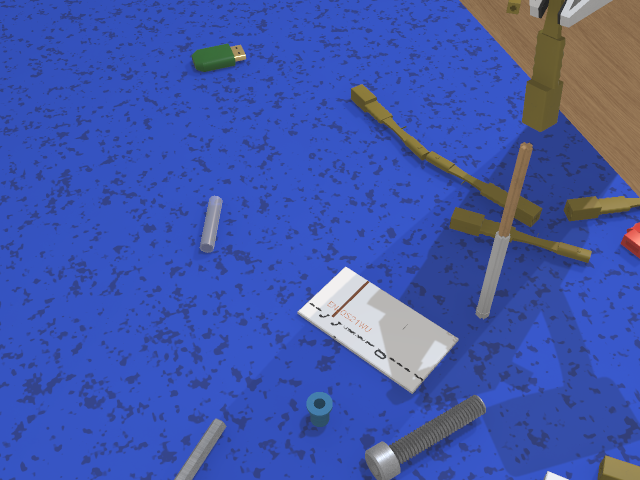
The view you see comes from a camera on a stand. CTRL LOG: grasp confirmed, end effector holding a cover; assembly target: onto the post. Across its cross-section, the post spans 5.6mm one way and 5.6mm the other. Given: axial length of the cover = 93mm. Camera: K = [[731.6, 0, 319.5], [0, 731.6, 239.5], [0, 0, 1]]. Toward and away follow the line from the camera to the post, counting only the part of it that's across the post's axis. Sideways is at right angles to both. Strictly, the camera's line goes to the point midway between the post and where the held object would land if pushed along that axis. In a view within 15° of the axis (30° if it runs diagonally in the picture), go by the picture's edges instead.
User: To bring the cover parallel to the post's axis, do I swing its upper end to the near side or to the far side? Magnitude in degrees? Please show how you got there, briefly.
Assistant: If it were straight, the cover would be seen about 52° from end-on
It's seen about 57° from end-on
Its upper end leans 57 - 52 = 5° to the far side, so its lower end points to the near side
So: 5 deg to the near side
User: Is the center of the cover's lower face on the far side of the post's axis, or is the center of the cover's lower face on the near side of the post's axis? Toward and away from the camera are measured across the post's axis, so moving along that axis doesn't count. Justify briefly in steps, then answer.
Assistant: Lower end at (539, 122), post at (526, 145)
Gap along the axis ≈ 23.3 mm
Pushed straight on, it lands at (528, 161)
Its miss has a component of 14.9 px to the near side
Scale that way ≈ 1.37 px/mm
Offset = 14.9 / 1.37 = 10.9 mm
So: near side
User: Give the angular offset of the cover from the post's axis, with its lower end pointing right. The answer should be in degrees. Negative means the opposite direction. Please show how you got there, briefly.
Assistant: Lower end at (539, 122)
50 mm back along its center line: (554, 18)
If it were straight, that would be at (566, 24)
The difference has a component of 13.4 px left
At about 2.58 px/mm, that's 13.4 / 2.58 = 5.2 mm
Its upper end leans asin(5.2 / 50) = 6° that way, so its lower end points right
So: 6
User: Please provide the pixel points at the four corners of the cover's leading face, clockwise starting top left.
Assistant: (520, 122), (538, 112), (557, 123), (540, 132)
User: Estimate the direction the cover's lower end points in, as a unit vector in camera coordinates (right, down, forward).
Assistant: [0.08, 0.73, 0.67]
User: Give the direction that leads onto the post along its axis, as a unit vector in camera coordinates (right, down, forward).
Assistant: [0.01, 0.66, 0.75]
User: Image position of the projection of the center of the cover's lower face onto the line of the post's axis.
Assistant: (537, 107)
